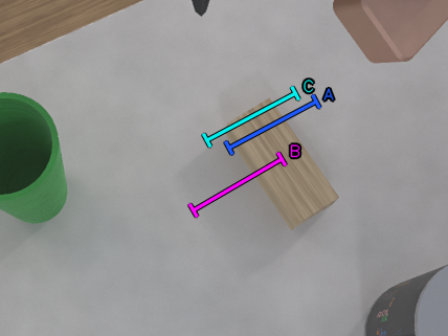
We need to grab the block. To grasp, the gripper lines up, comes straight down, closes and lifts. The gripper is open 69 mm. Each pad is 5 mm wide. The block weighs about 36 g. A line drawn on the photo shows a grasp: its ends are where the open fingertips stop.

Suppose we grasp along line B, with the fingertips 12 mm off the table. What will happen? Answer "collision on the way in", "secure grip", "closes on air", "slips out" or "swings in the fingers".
collision on the way in
